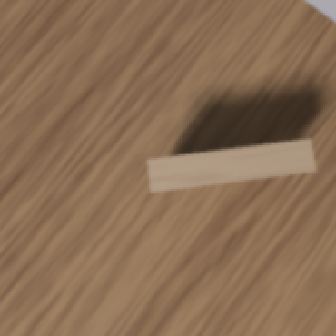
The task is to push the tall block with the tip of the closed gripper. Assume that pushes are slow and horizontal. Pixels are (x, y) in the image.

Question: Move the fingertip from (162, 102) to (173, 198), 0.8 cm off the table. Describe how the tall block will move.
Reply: It slides, and turns counterclockwise by about 25° (seen from above).
